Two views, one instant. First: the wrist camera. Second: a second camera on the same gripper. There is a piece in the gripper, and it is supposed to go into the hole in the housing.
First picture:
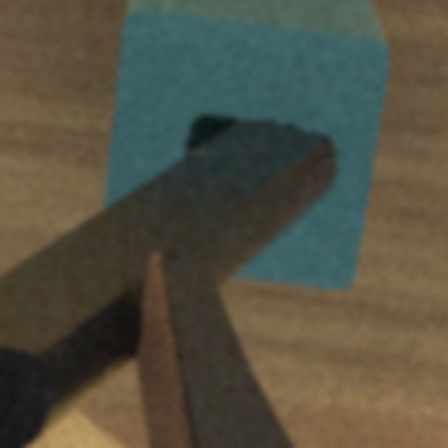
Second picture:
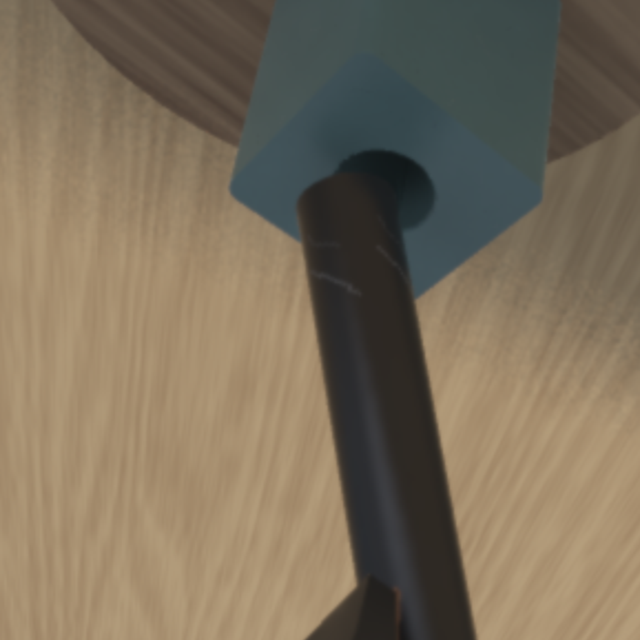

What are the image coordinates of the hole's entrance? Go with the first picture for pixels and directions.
[242, 152]

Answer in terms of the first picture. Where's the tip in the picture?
[283, 158]

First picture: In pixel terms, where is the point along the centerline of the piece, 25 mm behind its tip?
[187, 229]

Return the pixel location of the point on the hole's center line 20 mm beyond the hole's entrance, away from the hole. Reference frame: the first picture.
[244, 219]

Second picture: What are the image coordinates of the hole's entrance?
[383, 193]

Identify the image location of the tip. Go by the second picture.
[346, 204]

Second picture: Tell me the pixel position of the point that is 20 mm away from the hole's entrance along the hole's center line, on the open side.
[359, 332]

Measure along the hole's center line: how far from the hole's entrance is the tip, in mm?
4 mm

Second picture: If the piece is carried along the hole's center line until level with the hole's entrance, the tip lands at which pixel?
[351, 178]

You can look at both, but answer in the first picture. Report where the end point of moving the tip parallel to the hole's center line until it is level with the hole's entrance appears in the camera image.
[282, 146]

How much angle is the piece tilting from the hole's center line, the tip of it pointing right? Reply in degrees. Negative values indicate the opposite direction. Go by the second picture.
-18

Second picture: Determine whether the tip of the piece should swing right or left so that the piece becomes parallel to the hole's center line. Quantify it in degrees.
18 degrees right

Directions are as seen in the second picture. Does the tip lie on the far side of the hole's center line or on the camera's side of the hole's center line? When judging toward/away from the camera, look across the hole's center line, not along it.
camera's side

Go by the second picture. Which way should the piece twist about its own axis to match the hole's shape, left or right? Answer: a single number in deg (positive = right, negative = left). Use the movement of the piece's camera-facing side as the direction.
3

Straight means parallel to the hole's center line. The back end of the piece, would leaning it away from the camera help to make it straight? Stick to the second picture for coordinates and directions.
No

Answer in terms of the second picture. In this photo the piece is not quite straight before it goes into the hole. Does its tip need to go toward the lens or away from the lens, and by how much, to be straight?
Away from the lens, 10°
